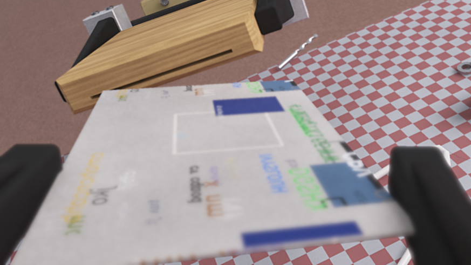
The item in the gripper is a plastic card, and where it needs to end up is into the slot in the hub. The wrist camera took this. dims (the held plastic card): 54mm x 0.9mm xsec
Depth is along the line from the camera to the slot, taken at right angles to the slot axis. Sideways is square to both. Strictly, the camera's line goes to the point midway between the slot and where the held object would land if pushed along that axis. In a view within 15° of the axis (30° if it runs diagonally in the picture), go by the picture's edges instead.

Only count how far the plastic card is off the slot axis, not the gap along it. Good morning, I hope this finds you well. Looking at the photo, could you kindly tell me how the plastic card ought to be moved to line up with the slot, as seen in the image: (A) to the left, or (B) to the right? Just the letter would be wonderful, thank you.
A

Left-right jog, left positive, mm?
13 mm

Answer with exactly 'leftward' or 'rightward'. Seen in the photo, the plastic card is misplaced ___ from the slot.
rightward

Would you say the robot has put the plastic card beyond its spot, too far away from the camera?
No

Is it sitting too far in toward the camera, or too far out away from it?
Too far in toward the camera

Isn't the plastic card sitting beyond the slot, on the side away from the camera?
No

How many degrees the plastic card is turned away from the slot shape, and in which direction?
19° clockwise

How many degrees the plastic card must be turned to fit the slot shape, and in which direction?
19° counterclockwise

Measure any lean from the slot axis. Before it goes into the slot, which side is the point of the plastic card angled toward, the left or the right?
It's angled toward the left.

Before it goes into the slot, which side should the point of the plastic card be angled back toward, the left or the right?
It should be angled back toward the right.

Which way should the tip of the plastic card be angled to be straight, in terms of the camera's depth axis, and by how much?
Toward the camera, 9°
